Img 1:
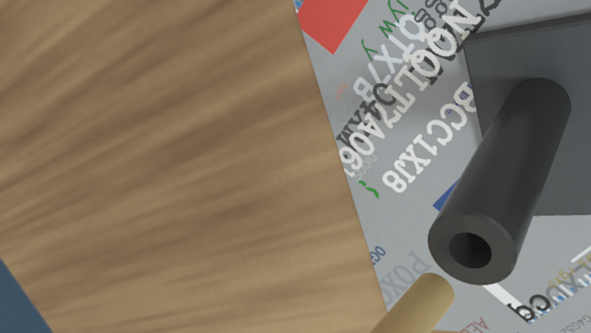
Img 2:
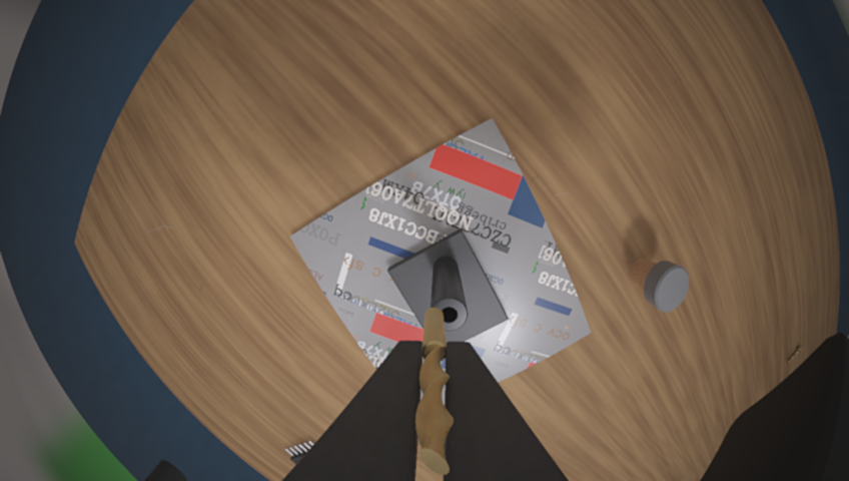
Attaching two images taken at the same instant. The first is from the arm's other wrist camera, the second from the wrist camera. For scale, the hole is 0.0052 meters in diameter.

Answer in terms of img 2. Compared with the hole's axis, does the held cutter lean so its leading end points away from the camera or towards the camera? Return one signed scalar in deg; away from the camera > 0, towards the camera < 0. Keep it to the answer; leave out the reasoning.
8
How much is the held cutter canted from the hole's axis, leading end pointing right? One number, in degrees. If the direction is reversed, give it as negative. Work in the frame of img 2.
-1
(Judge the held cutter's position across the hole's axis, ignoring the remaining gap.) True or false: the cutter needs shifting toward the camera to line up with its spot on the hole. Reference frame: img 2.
False
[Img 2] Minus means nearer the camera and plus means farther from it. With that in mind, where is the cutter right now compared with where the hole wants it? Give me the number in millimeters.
-1.9 mm
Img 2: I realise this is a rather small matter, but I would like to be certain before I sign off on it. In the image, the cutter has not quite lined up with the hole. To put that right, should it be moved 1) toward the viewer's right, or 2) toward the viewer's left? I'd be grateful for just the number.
1
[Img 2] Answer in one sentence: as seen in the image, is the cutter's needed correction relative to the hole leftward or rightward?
Its needed correction is rightward.
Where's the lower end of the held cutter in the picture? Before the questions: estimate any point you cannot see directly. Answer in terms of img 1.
(437, 288)
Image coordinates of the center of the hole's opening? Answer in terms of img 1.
(469, 250)
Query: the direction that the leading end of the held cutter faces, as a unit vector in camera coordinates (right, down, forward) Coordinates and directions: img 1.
[0.59, -0.38, 0.71]
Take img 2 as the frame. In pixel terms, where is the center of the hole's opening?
(448, 315)
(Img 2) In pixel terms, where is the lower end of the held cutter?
(434, 315)
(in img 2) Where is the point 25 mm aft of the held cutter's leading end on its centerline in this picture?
(434, 352)
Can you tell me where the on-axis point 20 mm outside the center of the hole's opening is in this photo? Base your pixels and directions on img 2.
(451, 352)
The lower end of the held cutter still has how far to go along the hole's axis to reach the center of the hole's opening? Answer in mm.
4.0 mm
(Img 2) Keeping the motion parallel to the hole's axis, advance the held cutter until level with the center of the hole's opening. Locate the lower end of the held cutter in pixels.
(434, 309)
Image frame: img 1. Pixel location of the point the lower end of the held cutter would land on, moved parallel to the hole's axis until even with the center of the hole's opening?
(446, 269)
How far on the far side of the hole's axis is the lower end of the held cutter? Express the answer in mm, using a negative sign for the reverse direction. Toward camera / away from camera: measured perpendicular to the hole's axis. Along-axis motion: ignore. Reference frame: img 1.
4.3
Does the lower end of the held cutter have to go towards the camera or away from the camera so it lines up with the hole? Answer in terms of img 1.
towards
